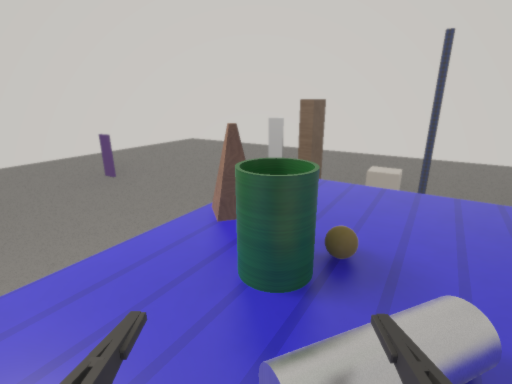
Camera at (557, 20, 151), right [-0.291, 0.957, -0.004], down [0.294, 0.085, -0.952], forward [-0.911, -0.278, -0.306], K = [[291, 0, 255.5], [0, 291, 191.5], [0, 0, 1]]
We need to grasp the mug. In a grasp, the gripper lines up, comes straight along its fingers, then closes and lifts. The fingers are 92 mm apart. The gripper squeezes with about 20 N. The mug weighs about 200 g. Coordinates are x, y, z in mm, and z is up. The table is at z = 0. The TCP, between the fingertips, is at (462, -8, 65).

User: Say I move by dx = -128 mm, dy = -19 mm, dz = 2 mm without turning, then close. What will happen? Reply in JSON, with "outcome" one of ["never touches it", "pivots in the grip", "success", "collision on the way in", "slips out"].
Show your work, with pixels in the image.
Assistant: Open fingertips: (224, 204) and (335, 204)
Their height above the table: 67 mm
Way in: clear.
The fingers overlap it by 26 mm from their tips.
Width at the pads: 65 mm
Once gripped, the pads press on it about 10° from head-on.
Weight: about 200 g
Center of mass: (274, 223)
The pads can hold that.
Answer: {"outcome": "success"}

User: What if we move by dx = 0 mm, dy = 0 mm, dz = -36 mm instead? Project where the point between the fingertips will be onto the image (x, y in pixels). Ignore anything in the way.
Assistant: (258, 381)

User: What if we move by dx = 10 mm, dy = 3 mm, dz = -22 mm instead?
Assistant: (259, 380)

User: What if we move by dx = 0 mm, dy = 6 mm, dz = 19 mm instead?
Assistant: (272, 278)

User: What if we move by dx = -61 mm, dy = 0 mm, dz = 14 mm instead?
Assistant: (287, 225)

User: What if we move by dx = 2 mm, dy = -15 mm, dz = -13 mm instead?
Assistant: (224, 337)

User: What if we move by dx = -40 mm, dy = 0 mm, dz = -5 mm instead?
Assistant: (278, 274)

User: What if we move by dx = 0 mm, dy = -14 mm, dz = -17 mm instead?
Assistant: (226, 341)

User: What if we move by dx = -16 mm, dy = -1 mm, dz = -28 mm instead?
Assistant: (265, 340)
